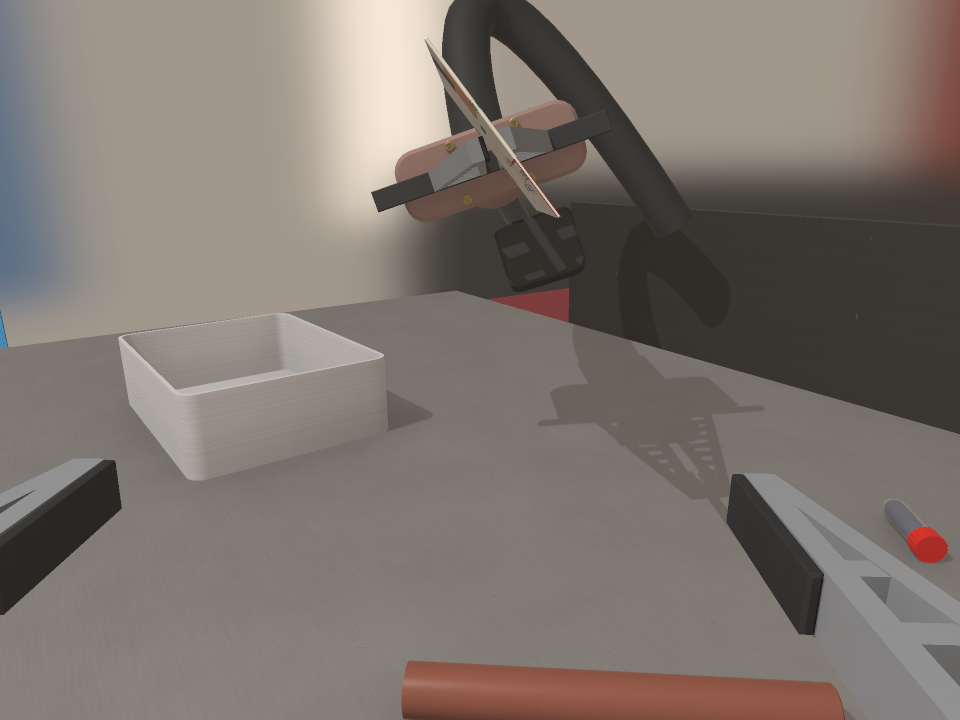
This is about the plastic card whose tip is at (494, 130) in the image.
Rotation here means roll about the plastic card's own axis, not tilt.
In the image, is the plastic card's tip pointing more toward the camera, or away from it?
Toward
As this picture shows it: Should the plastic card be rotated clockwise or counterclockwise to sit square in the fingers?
Clockwise
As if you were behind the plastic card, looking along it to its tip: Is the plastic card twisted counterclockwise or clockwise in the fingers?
Clockwise
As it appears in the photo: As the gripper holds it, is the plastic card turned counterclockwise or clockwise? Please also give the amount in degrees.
Counterclockwise, 20°
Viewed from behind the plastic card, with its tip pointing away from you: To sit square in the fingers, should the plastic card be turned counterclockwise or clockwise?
Counterclockwise
